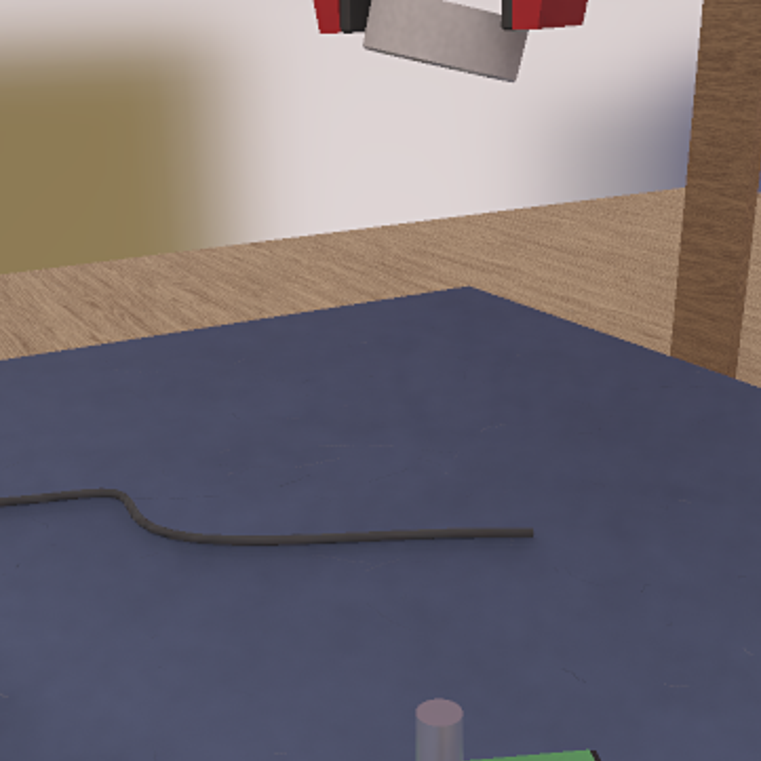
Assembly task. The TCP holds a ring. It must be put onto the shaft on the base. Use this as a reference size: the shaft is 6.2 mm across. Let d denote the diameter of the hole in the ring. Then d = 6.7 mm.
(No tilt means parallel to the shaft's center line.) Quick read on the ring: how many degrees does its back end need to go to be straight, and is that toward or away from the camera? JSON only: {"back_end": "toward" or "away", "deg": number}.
{"back_end": "toward", "deg": 2}
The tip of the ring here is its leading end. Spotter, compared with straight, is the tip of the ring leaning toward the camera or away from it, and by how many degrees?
Toward the camera, 2°
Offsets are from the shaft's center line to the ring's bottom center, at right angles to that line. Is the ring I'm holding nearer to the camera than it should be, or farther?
It's nearer than it should be.
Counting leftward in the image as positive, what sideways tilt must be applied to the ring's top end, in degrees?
13°
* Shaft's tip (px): [439, 712]
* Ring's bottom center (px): [438, 66]
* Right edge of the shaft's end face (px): [462, 712]
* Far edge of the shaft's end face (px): [439, 699]
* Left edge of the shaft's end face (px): [415, 712]
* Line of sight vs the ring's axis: 90°
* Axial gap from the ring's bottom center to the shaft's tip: 0.0796 m
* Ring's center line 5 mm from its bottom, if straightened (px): [439, 12]
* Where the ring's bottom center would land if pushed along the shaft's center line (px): [436, 715]
